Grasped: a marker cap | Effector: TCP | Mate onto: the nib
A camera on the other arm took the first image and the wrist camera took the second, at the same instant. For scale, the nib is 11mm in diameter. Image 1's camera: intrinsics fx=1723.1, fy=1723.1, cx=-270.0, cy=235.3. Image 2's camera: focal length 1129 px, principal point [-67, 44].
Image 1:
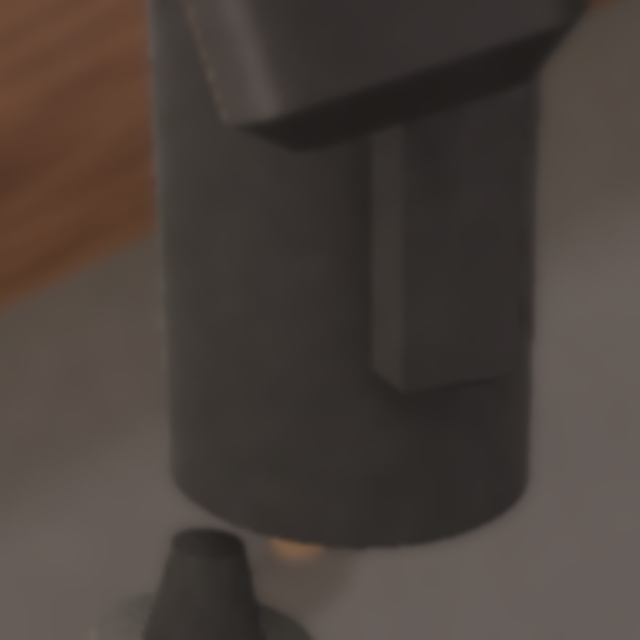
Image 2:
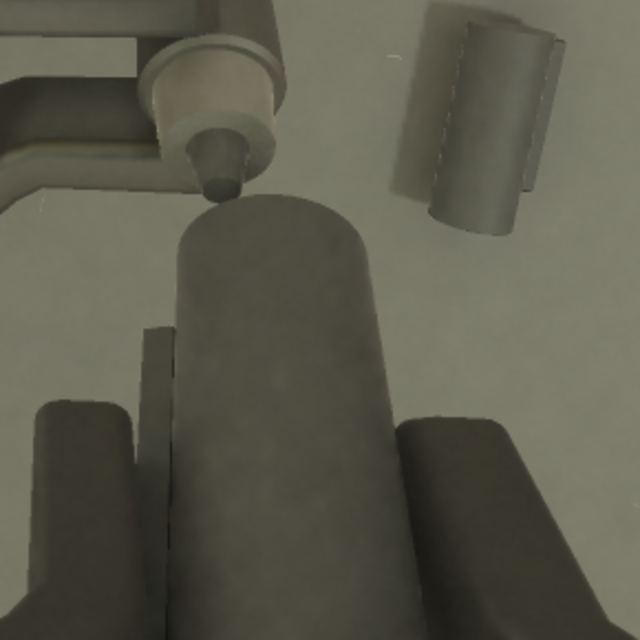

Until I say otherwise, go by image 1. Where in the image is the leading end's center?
[342, 467]
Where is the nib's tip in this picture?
[208, 542]
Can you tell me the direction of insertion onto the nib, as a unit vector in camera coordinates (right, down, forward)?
[0.03, 0.96, 0.27]
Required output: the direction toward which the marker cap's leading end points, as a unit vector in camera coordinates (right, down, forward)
[0.12, 0.94, 0.32]
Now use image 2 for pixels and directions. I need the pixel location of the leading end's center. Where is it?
[270, 259]
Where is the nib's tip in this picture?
[221, 190]
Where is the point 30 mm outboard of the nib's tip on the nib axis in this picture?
[256, 533]
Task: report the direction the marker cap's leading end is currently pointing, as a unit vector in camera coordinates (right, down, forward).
[0.19, -0.58, 0.79]
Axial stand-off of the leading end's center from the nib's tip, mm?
2 mm
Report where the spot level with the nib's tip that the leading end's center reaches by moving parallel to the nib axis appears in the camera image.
[267, 241]
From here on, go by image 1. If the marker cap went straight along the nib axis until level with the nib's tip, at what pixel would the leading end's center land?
[339, 506]
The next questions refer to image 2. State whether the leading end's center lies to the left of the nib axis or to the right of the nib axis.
Right
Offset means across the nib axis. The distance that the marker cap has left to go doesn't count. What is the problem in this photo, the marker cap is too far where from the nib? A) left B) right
B
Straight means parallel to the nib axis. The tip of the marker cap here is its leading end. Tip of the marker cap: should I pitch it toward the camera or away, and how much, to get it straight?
Toward, 5°
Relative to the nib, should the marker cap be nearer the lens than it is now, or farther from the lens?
Nearer
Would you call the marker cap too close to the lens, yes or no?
No
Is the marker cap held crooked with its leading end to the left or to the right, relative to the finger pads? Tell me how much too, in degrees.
Right, 5 deg
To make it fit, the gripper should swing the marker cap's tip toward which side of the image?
Left
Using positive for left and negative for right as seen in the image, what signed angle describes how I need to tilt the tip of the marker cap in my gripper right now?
3°
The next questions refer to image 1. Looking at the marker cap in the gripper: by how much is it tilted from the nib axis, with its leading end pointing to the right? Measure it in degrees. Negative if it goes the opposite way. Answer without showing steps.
4
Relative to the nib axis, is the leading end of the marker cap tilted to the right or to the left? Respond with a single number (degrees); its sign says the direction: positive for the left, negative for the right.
-4
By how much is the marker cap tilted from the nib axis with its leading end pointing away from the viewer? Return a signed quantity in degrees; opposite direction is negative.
4
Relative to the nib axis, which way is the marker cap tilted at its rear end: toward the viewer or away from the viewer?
Toward
